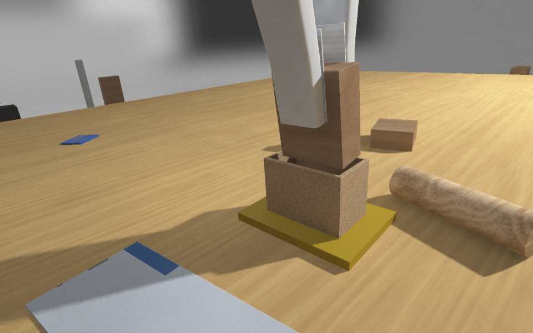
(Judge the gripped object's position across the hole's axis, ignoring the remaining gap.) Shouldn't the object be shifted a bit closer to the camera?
No
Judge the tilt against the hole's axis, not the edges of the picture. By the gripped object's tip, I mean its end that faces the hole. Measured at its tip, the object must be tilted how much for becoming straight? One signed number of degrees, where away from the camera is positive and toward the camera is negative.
-5.3°
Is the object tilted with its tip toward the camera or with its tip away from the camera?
It's tilted 5.3° with its tip away from the camera.
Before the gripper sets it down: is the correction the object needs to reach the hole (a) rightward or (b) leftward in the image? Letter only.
b
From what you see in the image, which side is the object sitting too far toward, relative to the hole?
The right
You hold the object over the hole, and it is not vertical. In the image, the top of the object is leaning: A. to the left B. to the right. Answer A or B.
A
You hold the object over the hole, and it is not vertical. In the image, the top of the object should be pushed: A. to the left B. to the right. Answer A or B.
B
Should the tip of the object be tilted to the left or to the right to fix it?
The tip should be tilted to the left.
